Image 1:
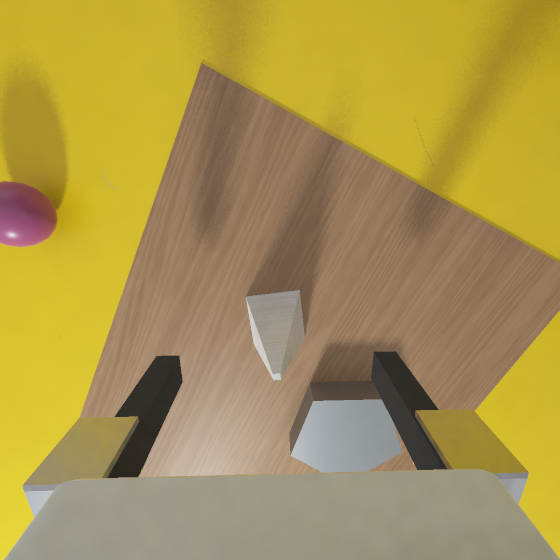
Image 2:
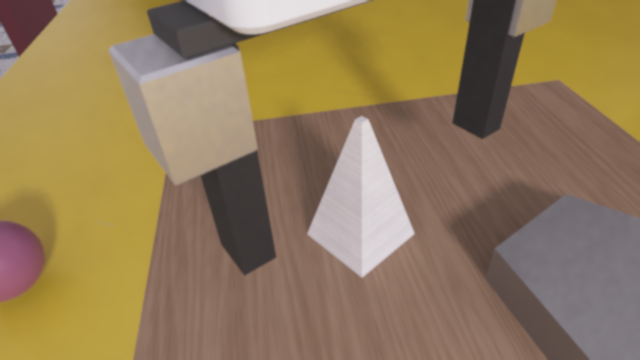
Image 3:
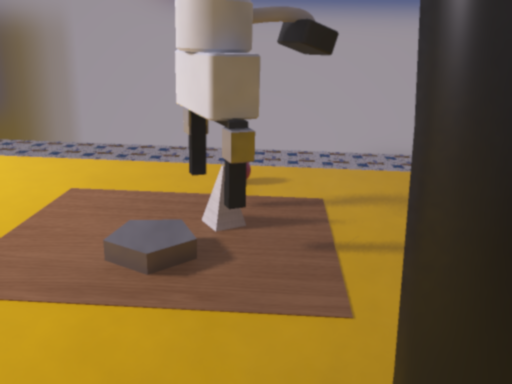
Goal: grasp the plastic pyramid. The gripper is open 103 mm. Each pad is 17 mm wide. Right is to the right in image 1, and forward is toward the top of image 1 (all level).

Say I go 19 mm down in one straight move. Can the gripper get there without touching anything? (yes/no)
yes
